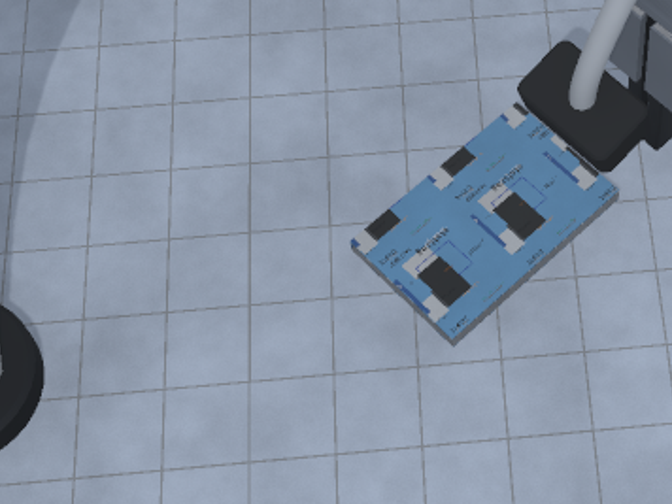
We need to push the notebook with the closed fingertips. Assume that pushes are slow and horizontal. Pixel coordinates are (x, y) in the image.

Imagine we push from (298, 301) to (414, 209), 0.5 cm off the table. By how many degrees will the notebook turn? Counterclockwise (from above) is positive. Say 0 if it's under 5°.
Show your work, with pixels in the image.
In the image, it goes mostly right.
The center of mass is at (486, 220).
The push's line passes above the center of mass.
Pushing right, above the center of mass, turns it clockwise.
Answer: -13
